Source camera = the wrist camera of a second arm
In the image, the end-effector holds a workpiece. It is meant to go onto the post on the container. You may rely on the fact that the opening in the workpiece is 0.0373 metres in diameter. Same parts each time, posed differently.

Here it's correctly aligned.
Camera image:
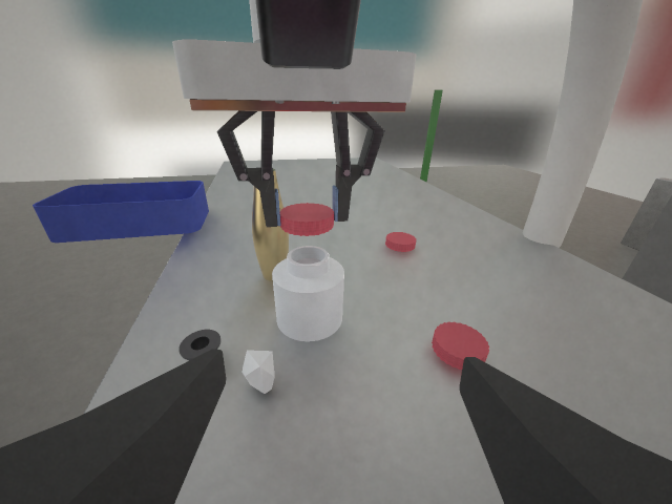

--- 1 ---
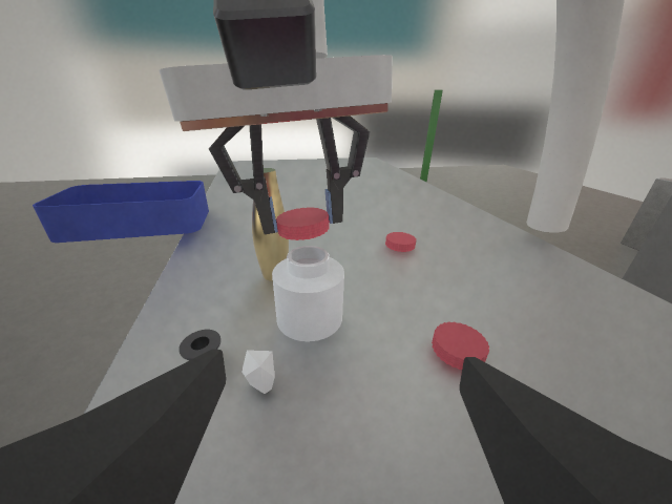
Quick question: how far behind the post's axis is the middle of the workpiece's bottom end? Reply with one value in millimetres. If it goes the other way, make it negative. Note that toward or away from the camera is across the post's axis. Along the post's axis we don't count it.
+5.7
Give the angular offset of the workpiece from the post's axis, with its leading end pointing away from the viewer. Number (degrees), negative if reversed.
-1
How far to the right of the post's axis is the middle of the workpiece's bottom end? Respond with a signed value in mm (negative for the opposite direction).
-2.8
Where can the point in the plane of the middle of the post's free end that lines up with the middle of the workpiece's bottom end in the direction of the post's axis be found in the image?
(304, 252)
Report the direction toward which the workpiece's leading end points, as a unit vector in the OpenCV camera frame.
[0.07, 0.88, 0.47]

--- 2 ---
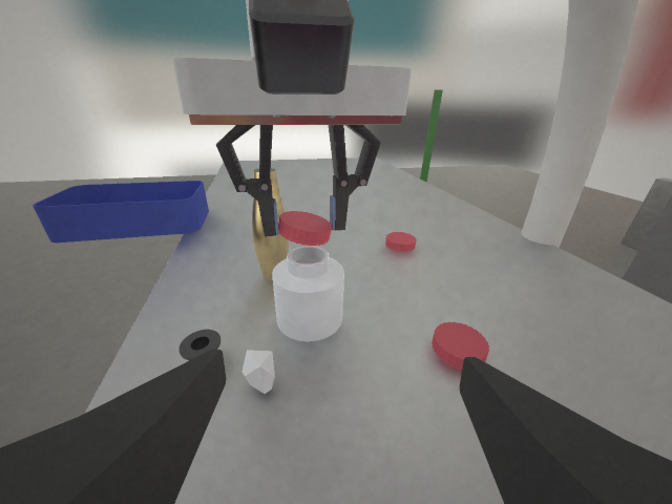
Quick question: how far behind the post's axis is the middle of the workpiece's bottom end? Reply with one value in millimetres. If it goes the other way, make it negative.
-0.1
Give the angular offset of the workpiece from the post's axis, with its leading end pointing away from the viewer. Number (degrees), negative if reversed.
-1
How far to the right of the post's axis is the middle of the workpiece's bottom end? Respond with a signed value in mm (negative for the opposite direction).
-3.1
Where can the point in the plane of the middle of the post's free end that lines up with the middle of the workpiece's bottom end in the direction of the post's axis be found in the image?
(304, 255)
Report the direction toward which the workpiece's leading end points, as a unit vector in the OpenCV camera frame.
[-0.23, 0.88, 0.42]
